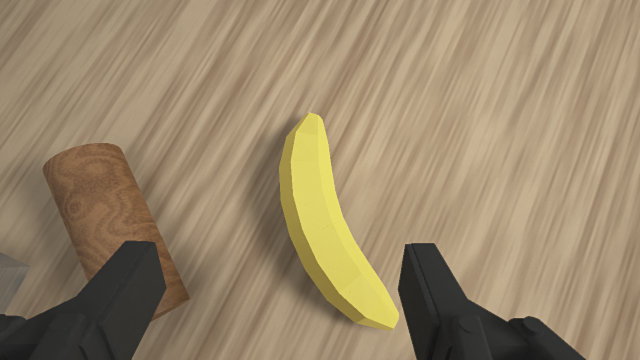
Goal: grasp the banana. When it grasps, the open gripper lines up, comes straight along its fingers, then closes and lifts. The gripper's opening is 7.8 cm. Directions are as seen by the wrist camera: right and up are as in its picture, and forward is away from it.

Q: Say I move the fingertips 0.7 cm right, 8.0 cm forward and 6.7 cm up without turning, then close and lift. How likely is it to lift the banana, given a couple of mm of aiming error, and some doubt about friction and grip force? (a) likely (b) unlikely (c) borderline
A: b

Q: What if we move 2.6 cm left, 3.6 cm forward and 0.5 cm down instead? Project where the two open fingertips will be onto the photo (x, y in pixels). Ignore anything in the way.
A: [137, 256] and [320, 257]

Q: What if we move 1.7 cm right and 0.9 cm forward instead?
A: [221, 259] and [443, 260]

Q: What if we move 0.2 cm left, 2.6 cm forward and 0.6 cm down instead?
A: [185, 265] and [381, 267]
